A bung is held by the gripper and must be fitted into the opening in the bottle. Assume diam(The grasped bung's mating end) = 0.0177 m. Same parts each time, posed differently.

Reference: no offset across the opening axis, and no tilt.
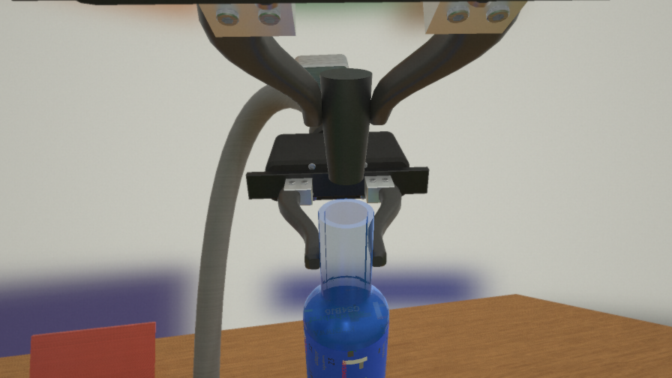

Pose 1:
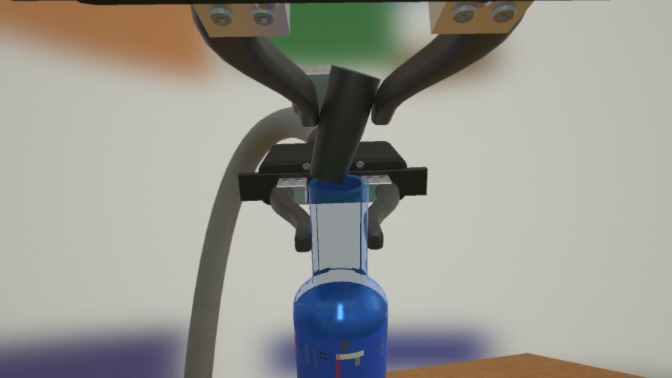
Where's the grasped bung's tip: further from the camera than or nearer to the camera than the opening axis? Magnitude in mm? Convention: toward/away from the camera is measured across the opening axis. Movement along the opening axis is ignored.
1 mm nearer
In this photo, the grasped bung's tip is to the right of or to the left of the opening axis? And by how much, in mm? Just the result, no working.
5 mm left
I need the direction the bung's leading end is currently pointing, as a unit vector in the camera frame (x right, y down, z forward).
[-0.27, 0.91, 0.31]

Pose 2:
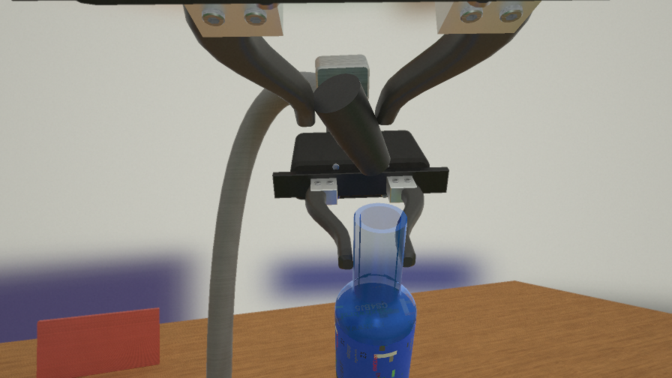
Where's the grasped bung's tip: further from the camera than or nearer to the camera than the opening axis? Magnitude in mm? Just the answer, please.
3 mm further
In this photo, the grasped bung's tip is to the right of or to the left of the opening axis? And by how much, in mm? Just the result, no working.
4 mm left
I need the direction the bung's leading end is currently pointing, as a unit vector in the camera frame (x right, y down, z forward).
[0.39, 0.55, 0.74]

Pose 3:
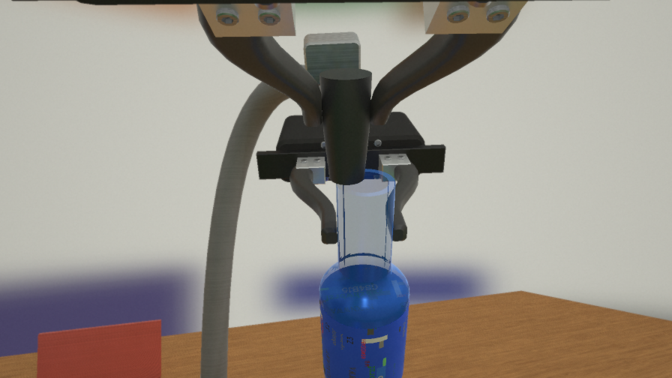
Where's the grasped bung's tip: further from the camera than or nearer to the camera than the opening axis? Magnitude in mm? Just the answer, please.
1 mm further
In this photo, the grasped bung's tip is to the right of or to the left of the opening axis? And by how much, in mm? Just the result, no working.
8 mm left
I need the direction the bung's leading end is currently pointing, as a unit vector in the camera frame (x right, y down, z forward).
[0.02, 0.88, 0.47]

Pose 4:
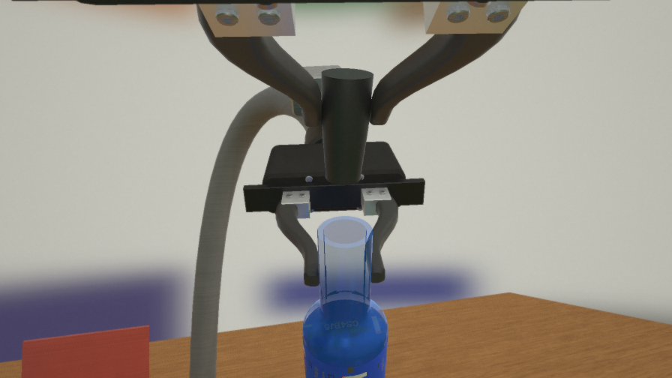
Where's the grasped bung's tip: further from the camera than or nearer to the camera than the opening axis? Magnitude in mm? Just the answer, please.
2 mm further
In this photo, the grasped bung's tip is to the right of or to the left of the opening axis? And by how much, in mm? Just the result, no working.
1 mm left
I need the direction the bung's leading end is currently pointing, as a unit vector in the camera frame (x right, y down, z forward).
[-0.04, 0.89, 0.46]

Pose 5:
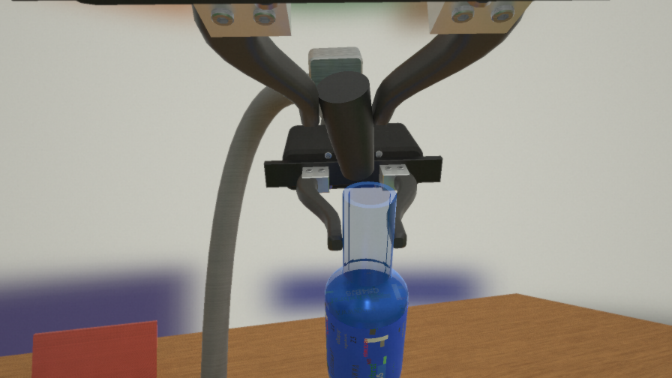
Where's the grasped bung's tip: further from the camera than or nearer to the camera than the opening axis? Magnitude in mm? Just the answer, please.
1 mm nearer
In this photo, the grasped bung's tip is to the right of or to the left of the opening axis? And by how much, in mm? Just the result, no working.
5 mm left
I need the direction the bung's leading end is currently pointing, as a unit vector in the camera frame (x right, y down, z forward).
[0.16, 0.66, 0.74]

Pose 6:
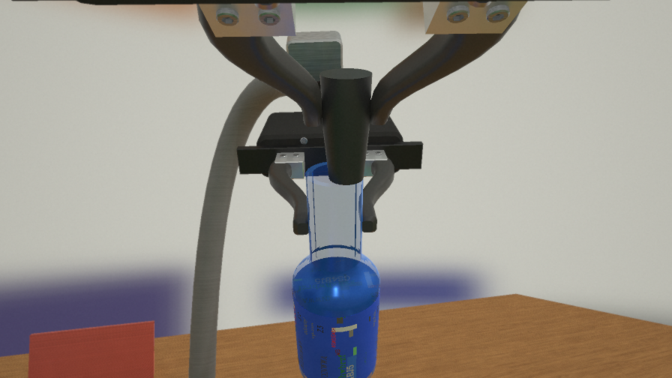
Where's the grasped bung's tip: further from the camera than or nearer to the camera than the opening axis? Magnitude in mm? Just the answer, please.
4 mm nearer
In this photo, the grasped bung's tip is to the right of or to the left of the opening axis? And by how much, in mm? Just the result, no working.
5 mm right
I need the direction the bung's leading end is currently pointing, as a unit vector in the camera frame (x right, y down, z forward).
[0.01, 0.89, 0.46]

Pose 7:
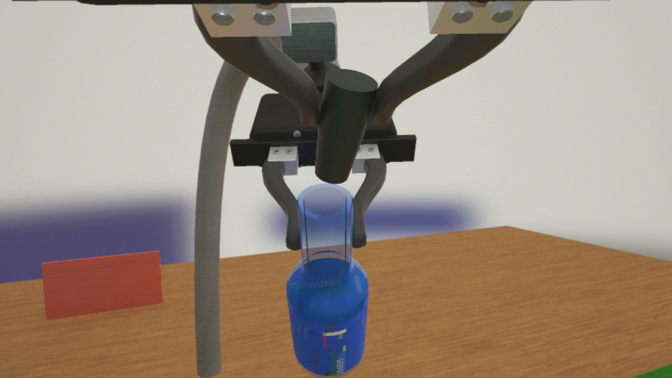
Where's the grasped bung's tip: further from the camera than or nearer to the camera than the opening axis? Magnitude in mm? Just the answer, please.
3 mm further
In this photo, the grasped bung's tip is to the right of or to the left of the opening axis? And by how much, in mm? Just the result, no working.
3 mm right
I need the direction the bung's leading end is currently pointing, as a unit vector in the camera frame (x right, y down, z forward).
[-0.19, 0.78, 0.60]
